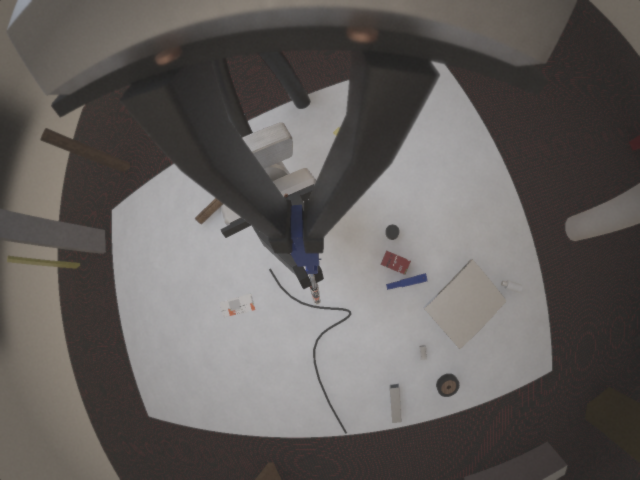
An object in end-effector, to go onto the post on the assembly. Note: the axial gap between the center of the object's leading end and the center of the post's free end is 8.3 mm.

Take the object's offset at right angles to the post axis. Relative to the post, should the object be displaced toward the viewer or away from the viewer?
Toward the viewer

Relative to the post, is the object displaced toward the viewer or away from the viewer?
Away from the viewer

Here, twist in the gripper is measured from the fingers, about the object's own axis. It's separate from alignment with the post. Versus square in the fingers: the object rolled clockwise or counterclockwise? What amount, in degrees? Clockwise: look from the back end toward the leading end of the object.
Counterclockwise, 3 degrees

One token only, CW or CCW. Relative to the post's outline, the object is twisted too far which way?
CW

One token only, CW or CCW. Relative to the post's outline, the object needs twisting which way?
CCW

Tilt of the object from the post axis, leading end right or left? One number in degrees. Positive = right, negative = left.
2

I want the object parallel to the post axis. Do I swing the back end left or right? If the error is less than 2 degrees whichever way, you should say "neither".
Right

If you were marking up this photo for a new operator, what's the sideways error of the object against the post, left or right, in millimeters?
Right, 1.7 mm

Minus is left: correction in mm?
-1.7 mm

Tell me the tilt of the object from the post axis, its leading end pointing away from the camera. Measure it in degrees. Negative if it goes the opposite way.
1
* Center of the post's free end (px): (311, 274)
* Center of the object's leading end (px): (312, 266)
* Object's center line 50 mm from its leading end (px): (304, 244)
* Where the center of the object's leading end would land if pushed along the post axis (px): (312, 269)
